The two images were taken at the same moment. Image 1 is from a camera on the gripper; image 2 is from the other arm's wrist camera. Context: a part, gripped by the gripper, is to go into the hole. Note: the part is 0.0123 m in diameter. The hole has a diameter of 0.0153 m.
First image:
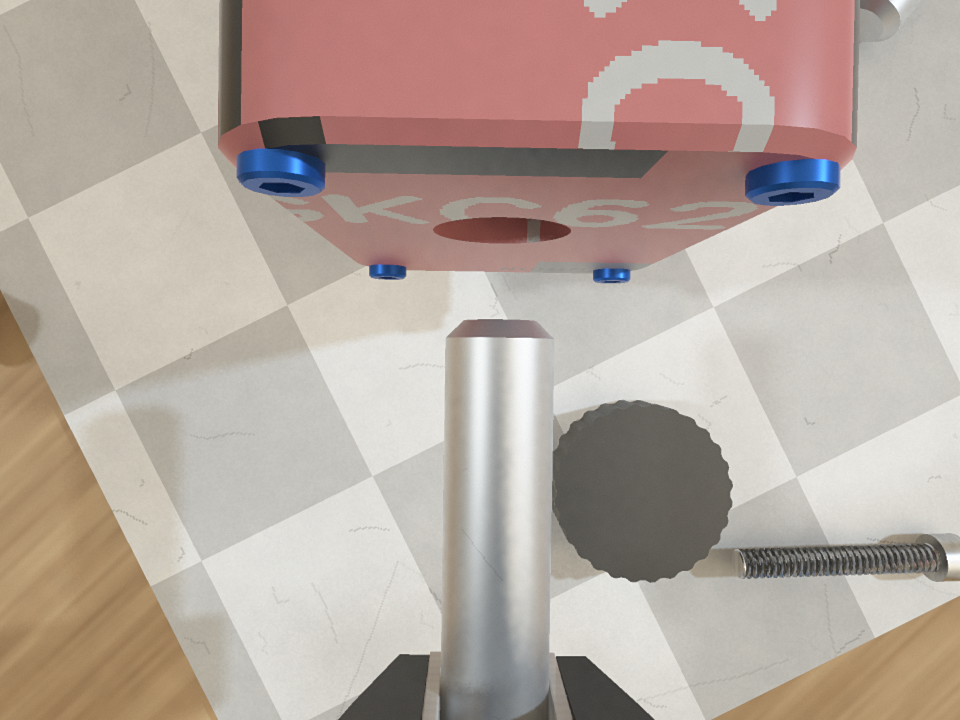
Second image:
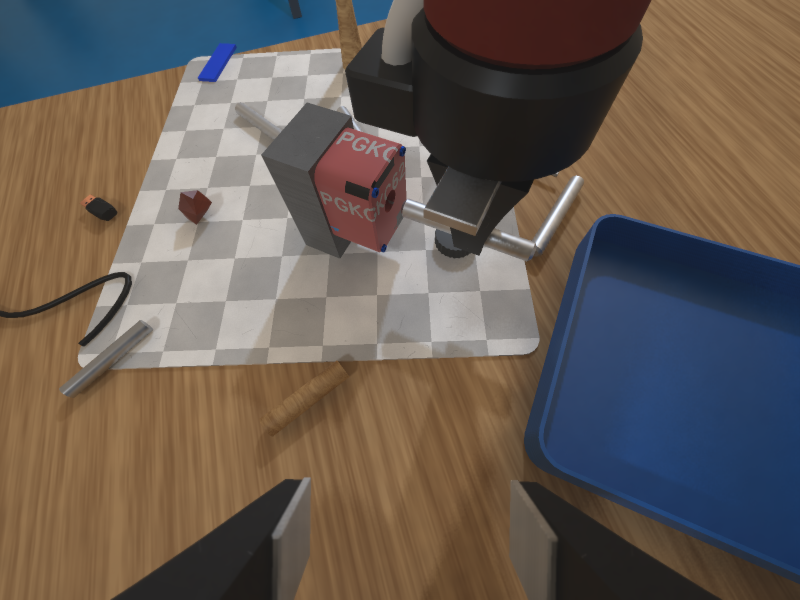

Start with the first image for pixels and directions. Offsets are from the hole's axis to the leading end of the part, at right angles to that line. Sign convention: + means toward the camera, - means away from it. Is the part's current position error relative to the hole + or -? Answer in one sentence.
The error is -.
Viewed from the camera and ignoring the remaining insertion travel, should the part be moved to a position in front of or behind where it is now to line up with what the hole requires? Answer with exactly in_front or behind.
in_front
